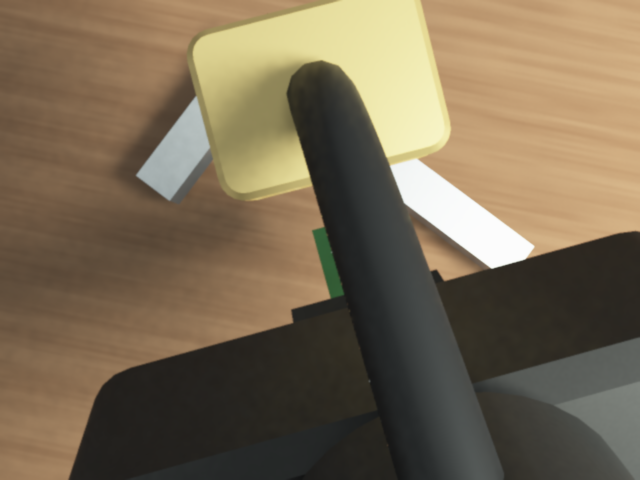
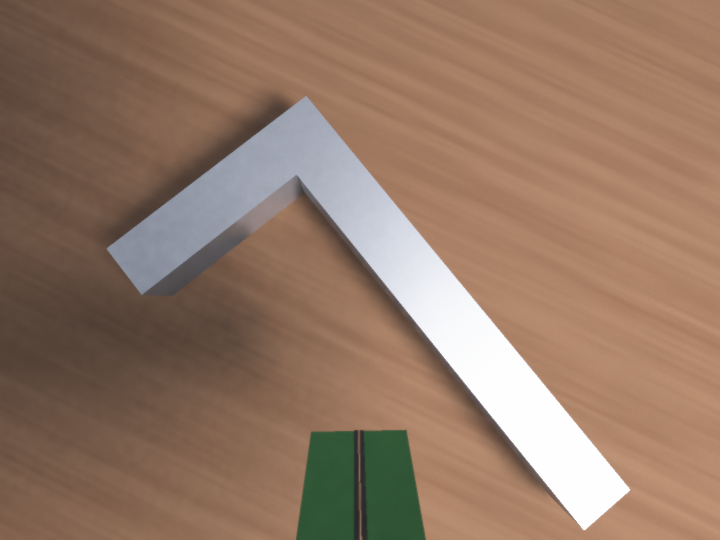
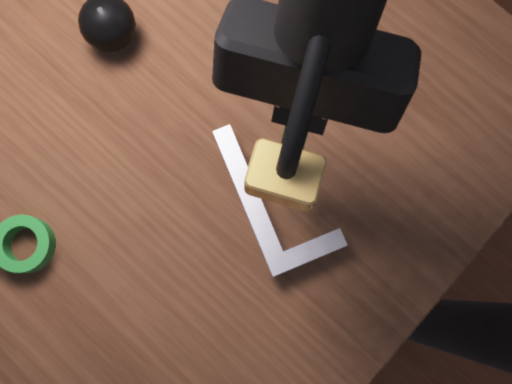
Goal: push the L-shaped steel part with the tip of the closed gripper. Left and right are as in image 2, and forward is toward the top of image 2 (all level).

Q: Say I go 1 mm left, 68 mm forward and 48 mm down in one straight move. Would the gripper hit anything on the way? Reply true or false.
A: true
